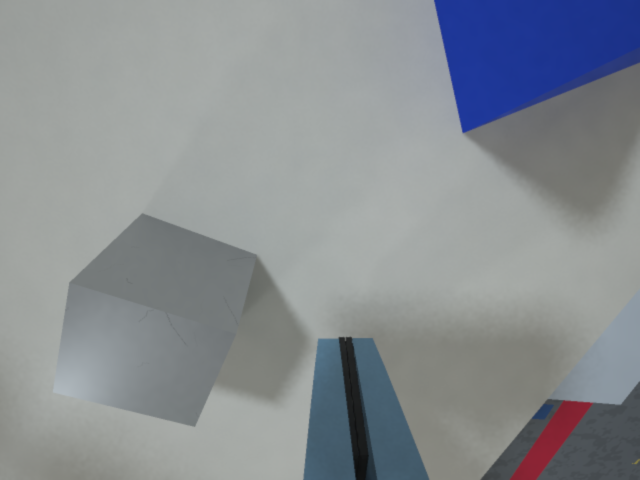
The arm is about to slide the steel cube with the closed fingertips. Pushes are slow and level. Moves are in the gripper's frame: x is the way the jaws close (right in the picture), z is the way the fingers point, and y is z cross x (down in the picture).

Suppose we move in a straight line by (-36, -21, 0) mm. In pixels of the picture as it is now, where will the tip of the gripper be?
(208, 297)

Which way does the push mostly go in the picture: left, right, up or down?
left

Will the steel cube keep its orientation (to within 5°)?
No.
